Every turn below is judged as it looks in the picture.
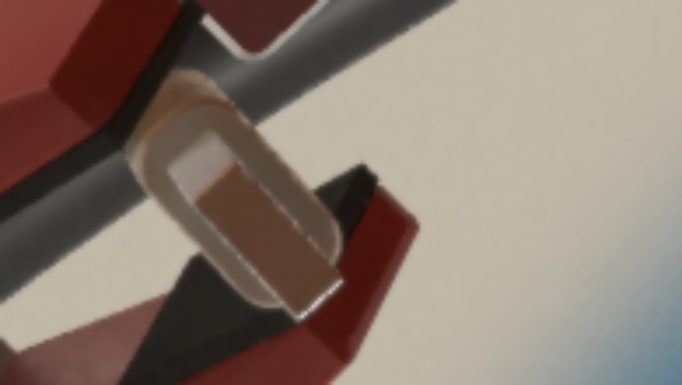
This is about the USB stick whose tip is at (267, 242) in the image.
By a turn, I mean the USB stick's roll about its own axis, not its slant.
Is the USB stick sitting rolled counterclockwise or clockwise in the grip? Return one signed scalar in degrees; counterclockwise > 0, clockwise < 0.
-4.2
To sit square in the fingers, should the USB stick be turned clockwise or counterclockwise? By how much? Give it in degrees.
Counterclockwise, 4.2°
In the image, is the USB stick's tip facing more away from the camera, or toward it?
Toward
